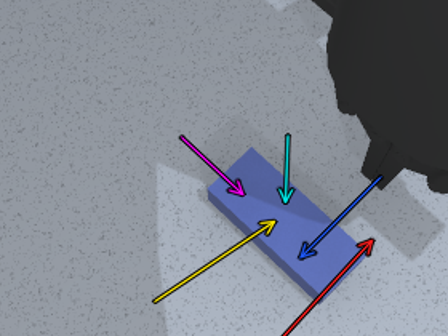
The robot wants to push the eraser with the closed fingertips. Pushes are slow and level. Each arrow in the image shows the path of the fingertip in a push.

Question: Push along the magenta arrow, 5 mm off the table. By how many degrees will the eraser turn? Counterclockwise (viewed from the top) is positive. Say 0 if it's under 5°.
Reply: 0
